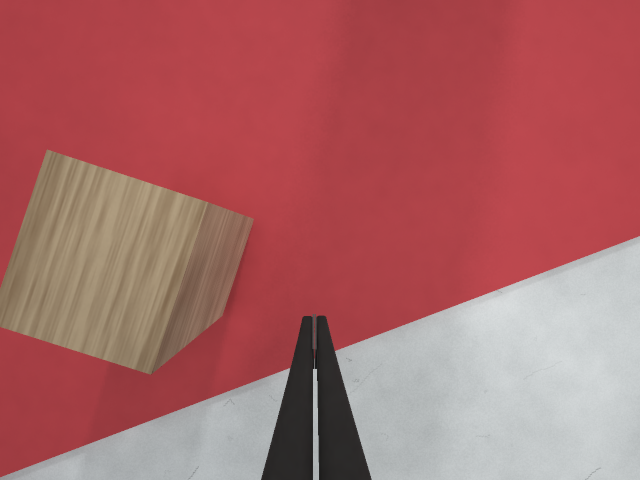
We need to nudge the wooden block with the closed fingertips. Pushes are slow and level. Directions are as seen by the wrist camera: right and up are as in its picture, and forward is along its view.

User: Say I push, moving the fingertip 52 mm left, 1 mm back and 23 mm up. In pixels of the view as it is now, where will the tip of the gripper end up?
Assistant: [180, 263]

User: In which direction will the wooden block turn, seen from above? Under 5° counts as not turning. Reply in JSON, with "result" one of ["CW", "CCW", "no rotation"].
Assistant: {"result": "no rotation"}

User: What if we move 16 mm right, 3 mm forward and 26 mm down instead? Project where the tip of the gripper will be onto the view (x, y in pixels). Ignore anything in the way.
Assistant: [355, 387]
